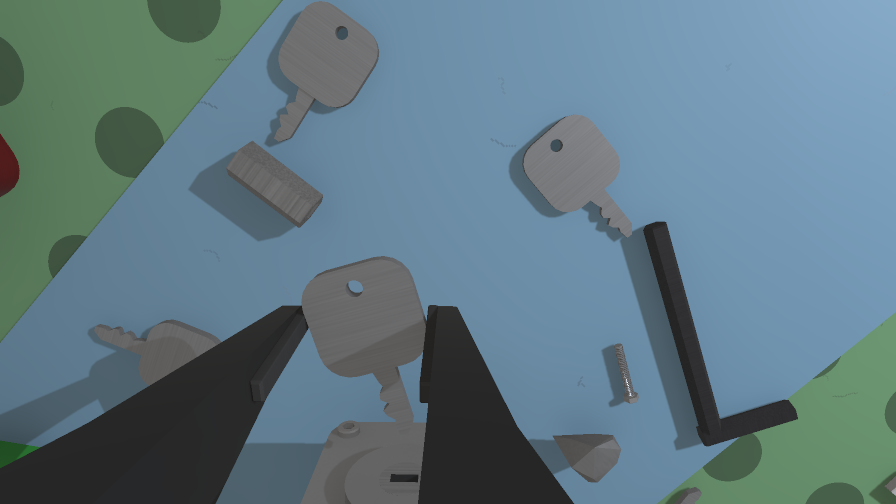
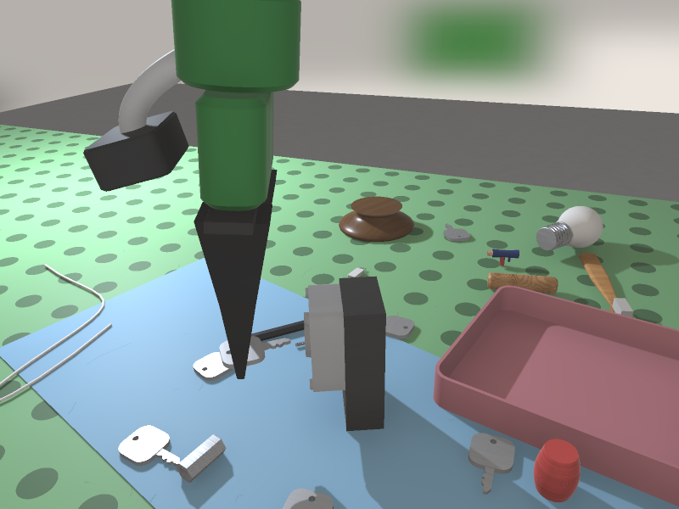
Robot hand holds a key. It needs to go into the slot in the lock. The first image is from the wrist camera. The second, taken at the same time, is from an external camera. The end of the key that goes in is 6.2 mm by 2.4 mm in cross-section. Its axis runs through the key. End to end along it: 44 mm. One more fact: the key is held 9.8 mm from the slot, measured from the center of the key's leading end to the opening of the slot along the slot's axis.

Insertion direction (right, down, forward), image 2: [1.00, -0.05, 0.05]
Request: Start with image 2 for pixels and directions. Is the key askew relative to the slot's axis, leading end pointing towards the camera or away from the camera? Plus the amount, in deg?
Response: Away, 13°
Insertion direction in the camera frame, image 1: [0.00, 0.97, 0.22]
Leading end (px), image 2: (290, 341)
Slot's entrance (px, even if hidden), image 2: (305, 334)
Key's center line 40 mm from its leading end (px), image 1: (354, 282)
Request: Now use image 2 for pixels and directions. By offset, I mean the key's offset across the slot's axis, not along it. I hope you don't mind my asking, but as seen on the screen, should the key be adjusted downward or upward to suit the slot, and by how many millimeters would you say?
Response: Upward, 3.6 mm
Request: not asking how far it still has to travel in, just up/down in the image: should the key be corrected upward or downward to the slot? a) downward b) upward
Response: b
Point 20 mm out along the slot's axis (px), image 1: (402, 403)
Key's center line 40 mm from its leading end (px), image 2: (227, 354)
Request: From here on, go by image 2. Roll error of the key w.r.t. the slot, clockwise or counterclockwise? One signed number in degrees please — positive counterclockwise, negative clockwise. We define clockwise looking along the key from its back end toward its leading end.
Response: 0
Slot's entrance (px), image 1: (404, 478)
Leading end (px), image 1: (405, 432)
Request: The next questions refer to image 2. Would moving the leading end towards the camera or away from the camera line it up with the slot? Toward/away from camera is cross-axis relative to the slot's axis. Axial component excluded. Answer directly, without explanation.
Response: Towards
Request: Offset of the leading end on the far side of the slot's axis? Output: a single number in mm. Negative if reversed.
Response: +2.4
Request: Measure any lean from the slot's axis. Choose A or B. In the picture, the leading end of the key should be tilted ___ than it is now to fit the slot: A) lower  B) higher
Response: A
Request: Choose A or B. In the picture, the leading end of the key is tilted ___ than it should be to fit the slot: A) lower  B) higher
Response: B
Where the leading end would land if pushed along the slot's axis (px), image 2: (305, 340)
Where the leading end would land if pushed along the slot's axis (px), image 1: (405, 466)
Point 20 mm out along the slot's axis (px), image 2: (273, 336)
